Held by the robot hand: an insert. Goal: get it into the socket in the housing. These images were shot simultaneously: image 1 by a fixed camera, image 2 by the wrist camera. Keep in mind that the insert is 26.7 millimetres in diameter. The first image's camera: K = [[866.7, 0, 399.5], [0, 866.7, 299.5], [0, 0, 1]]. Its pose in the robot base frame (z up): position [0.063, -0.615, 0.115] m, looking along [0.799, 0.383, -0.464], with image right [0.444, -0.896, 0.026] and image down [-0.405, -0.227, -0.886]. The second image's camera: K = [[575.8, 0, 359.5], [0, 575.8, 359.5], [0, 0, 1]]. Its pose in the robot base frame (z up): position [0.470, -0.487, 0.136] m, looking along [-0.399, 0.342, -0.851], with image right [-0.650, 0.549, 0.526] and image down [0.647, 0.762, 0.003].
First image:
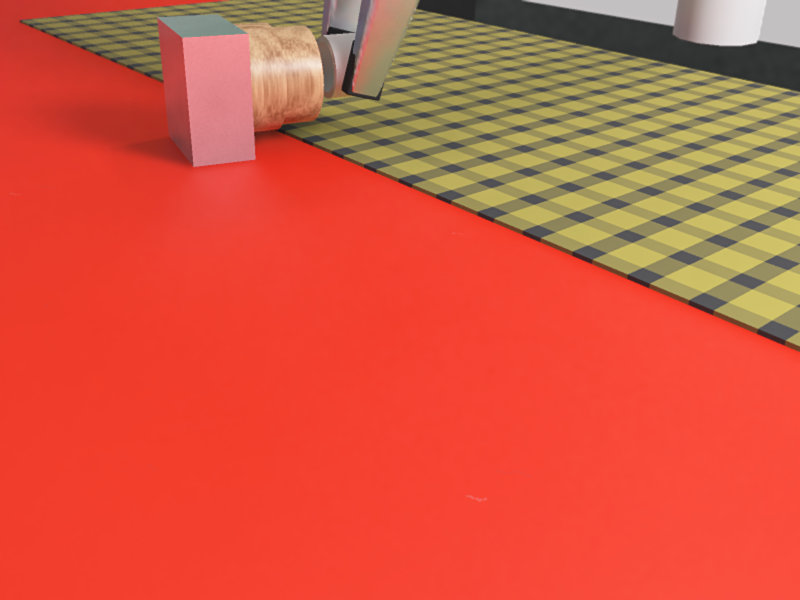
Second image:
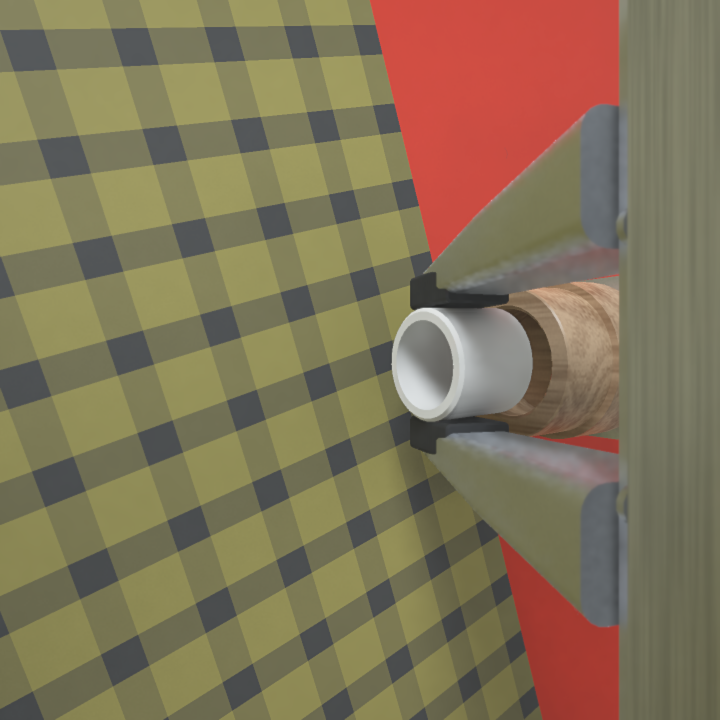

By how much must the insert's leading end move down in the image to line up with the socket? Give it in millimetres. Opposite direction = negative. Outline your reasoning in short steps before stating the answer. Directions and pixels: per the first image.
Leading end at (324, 67), socket at (307, 73)
Gap along the axis ≈ 7.7 mm
Pushed straight in, it lands at (307, 68)
Its miss has a component of 5.1 px up in the image
Scale that way ≈ 2.4 px/mm
Offset = 5.1 / 2.4 = 2.1 mm
Answer: +2.1

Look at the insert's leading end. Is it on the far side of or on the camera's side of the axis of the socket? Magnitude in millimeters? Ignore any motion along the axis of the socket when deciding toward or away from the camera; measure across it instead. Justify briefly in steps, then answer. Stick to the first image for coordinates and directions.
The first image: leading end at (324, 67), socket at (307, 73)
The second image: leading end at (491, 360), socket at (506, 362)
Let g be the gap along the axis, d the offset away from the first image's camera, and s the offset downward in the first image
s ≈ -2.1 mm
In the first image it looks 7.8 mm out along the axis: 0.94 g - 0.33 d = 7.8
In the second image it looks -0.8 mm across the axis (down is positive): 0.96 d - 0.29 s = -0.8
Solving: g = 7.8 mm, d = -1.5 mm
Answer: camera's side, 1.5 mm

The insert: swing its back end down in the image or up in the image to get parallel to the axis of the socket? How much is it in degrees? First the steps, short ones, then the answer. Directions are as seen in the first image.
Leading end at (324, 67)
10 mm back along its center line: (346, 65)
If it were straight, that would be at (346, 65)
The difference has a component of 0.3 px up in the image
At about 2.36 px/mm, that's 0.3 / 2.36 = 0.1 mm
Its back end leans asin(0.1 / 10) = 1° that way, so its leading end points down in the image
Answer: down, 1 degree
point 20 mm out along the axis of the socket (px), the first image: (350, 70)
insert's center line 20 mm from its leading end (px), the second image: (430, 364)
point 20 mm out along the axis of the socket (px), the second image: (448, 366)
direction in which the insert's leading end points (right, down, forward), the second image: [0.84, -0.05, 0.54]
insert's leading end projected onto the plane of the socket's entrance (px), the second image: (512, 359)

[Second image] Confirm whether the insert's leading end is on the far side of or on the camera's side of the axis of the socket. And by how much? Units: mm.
camera's side, 2.4 mm

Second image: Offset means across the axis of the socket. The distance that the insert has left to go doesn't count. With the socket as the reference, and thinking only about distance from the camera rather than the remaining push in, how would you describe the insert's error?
Closer to the camera than the target
